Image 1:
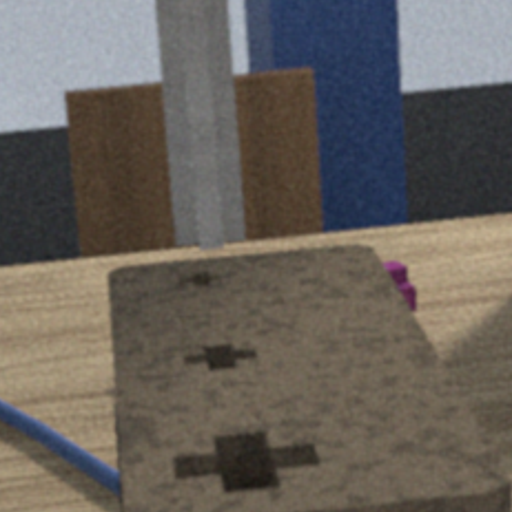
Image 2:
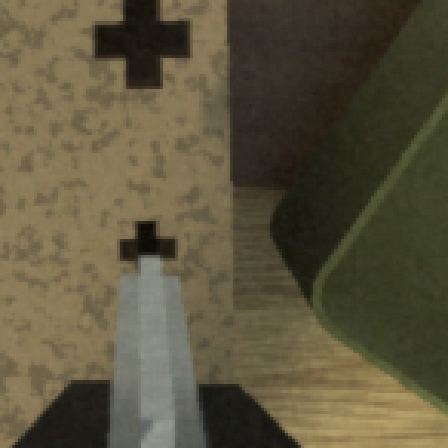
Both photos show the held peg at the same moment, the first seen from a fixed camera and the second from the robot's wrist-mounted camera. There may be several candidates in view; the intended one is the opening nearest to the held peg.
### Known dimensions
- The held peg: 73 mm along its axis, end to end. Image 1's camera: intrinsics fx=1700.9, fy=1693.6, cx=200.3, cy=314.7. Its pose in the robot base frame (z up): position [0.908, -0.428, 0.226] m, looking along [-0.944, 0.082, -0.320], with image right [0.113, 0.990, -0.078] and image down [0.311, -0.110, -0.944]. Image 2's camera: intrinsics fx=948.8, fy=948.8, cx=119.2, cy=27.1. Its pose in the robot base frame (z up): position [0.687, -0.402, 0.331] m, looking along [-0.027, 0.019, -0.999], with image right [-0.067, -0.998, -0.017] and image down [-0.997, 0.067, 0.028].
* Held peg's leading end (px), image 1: [210, 239]
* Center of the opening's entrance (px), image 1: [219, 356]
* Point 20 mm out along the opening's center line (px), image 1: [211, 246]
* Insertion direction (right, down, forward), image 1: [0.08, 0.94, 0.32]
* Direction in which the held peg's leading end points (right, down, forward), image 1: [0.08, 0.94, 0.32]
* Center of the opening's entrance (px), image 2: [147, 249]
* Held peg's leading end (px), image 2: [149, 285]
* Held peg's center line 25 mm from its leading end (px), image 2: [151, 329]
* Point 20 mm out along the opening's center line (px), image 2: [149, 275]
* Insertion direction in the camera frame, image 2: [0.02, -0.03, 1.00]
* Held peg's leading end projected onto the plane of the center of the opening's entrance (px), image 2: [147, 257]
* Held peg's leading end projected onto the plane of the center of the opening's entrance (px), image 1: [219, 353]
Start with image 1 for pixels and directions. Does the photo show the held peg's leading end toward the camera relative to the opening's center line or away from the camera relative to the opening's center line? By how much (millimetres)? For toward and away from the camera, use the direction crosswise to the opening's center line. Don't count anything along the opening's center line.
Away, 1.7 mm
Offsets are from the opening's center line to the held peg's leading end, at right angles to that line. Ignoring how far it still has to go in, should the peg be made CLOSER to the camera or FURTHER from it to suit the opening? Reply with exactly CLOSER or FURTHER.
CLOSER
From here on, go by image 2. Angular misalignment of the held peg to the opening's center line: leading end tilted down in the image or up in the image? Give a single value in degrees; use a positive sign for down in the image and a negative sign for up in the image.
0.0
